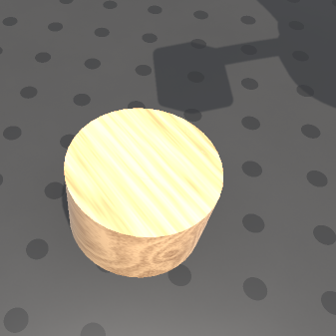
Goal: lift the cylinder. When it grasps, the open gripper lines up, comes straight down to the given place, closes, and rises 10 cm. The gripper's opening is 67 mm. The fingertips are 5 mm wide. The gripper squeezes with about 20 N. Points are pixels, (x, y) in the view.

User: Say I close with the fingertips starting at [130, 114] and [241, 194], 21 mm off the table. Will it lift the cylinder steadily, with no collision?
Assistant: No
